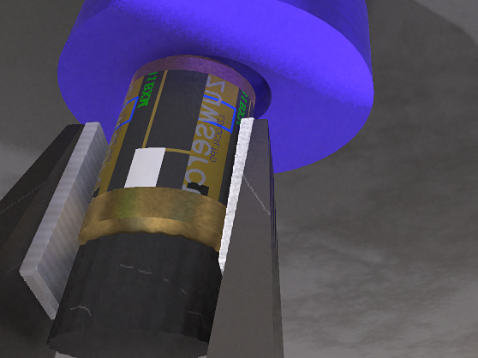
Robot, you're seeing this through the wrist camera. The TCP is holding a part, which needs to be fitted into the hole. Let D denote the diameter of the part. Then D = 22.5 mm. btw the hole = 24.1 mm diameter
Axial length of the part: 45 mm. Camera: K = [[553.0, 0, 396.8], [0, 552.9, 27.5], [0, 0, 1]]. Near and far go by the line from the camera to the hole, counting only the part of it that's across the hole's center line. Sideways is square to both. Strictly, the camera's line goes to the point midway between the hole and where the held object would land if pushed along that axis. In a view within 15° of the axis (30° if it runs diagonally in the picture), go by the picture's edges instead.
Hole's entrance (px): (210, 95)
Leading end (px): (197, 84)
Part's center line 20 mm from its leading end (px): (173, 181)
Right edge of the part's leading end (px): (245, 92)
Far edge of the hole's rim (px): (202, 128)
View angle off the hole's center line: 53 degrees
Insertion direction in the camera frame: [-0.09, -0.71, 0.70]
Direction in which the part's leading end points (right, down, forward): [-0.04, -0.75, 0.66]
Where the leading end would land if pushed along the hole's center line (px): (197, 81)
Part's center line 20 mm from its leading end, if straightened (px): (177, 178)
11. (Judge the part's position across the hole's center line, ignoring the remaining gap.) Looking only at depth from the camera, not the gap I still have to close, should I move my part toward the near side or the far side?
Toward the far side.
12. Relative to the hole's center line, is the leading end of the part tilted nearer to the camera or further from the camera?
Nearer
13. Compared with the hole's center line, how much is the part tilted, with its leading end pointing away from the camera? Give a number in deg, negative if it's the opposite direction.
-4
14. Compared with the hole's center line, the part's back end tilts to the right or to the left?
Left
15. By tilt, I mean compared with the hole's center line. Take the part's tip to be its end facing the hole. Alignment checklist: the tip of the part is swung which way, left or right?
right
